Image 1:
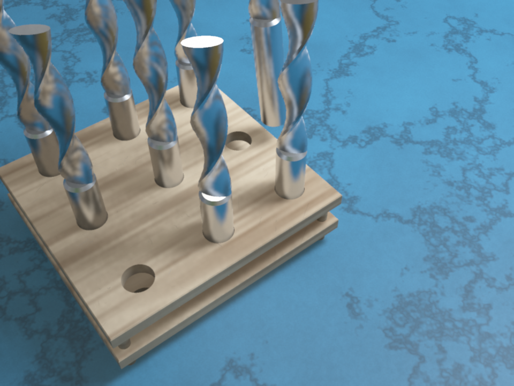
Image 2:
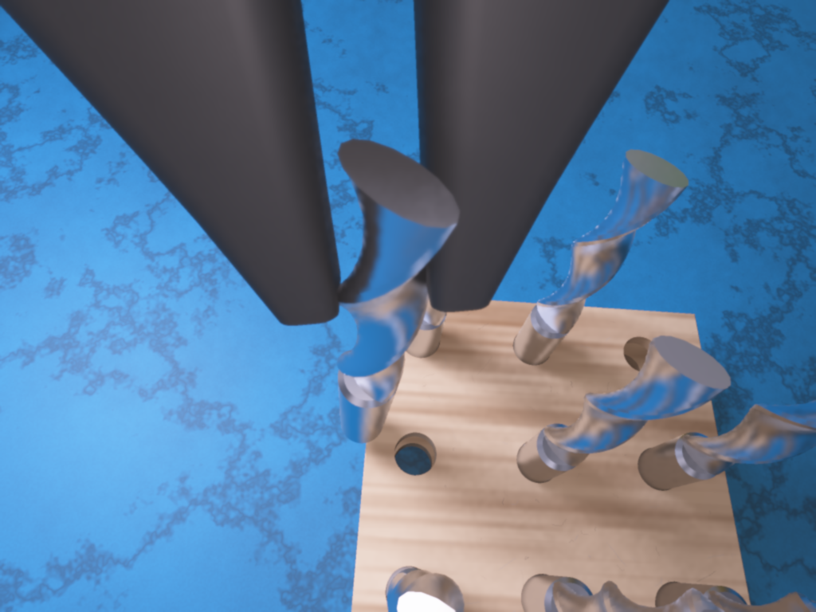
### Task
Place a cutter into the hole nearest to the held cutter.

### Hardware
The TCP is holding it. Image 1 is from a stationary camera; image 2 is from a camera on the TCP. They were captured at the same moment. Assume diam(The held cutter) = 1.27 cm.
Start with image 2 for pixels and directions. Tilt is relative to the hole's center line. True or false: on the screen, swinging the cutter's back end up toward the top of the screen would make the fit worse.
False
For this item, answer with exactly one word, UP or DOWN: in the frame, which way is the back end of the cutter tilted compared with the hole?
DOWN
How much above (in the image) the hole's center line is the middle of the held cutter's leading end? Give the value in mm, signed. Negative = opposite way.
7.5
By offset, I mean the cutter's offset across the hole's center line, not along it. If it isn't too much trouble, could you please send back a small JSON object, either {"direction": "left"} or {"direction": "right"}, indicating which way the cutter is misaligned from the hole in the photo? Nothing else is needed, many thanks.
{"direction": "left"}
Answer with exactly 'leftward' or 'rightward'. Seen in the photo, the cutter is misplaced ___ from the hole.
leftward
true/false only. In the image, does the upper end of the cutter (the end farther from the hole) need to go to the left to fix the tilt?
true
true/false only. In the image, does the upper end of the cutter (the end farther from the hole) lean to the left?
false
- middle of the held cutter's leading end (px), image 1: [274, 119]
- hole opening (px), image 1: [237, 140]
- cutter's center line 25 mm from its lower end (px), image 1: [270, 75]
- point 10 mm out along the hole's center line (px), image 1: [237, 124]
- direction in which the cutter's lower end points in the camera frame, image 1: [0.09, 0.66, 0.74]
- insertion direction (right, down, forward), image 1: [0.01, 0.66, 0.75]
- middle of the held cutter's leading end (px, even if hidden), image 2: [362, 422]
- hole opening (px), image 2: [415, 453]
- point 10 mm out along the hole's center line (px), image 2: [417, 447]
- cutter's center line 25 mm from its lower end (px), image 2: [364, 405]
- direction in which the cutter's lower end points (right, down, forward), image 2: [-0.11, 0.36, 0.93]
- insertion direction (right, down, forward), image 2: [-0.04, 0.42, 0.91]
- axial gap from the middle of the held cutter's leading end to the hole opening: 8.6 mm
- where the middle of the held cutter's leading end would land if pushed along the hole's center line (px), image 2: [363, 428]
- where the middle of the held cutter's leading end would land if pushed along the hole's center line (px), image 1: [274, 133]
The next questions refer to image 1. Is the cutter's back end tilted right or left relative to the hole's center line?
left
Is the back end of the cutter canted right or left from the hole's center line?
left
